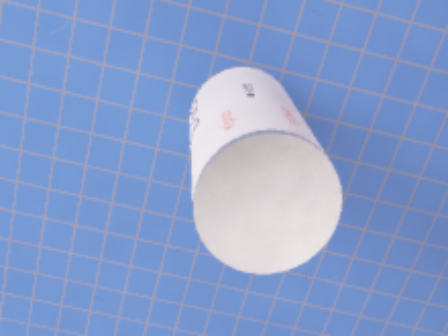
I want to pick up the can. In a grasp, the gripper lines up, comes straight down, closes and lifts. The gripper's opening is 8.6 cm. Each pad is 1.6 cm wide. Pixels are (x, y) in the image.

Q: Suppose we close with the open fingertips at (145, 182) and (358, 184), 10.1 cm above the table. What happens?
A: It's held firmly, and lifts cleanly.
